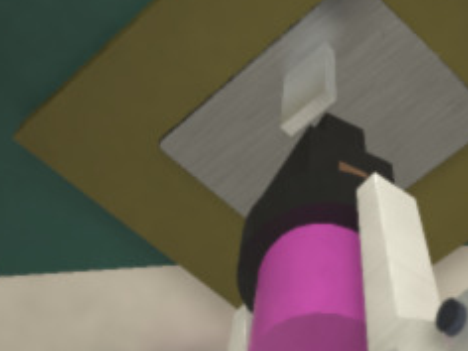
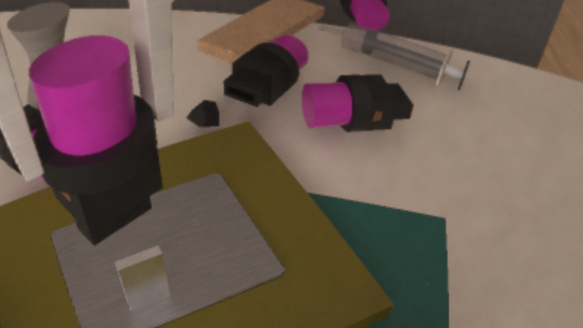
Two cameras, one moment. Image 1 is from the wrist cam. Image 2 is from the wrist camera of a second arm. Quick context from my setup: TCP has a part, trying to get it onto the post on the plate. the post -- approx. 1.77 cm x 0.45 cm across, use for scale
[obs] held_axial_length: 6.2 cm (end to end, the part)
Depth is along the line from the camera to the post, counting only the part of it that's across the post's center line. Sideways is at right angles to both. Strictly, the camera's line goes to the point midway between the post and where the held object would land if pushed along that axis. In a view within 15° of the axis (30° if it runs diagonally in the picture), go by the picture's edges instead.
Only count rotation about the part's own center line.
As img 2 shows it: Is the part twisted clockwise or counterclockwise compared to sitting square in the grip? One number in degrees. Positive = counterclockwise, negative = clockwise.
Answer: 8

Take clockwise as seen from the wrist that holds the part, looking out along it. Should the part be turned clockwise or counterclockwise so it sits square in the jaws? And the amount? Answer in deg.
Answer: Clockwise, 8°
